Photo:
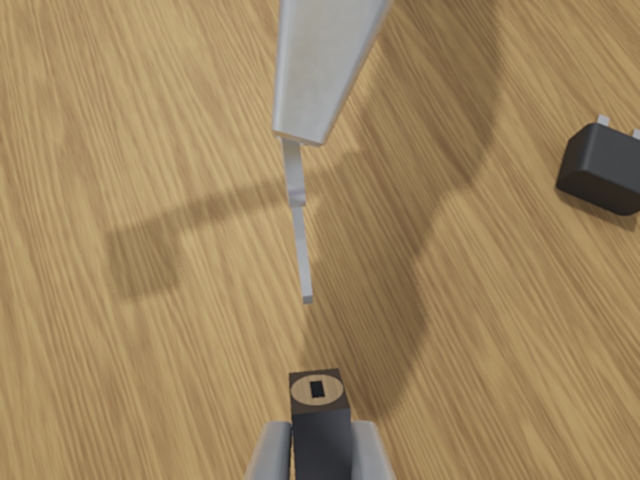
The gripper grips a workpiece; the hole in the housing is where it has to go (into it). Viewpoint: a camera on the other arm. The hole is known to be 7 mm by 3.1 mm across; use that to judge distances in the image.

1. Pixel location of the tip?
[307, 302]
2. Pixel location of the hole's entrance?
[317, 389]
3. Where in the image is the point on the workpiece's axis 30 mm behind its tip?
[293, 179]
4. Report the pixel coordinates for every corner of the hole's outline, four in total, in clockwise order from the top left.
[309, 381], [321, 380], [325, 397], [311, 398]
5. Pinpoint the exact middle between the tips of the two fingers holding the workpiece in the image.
[292, 141]
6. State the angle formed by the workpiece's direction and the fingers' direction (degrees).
21°
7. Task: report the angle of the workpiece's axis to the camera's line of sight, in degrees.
68°
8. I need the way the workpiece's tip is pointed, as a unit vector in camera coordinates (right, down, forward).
[0.10, 0.97, 0.23]
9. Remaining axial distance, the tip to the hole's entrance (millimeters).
18.7 mm
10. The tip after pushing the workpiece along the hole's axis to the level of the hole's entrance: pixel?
[311, 371]
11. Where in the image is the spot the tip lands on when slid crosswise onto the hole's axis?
[313, 315]
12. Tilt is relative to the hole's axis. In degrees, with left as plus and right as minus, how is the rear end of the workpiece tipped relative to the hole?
+4°
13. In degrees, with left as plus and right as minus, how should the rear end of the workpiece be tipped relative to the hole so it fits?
-4°
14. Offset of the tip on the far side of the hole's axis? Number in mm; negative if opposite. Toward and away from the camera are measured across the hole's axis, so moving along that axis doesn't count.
7.7
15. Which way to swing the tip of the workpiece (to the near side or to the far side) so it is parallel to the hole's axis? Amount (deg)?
0°
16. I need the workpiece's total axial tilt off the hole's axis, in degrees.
4°
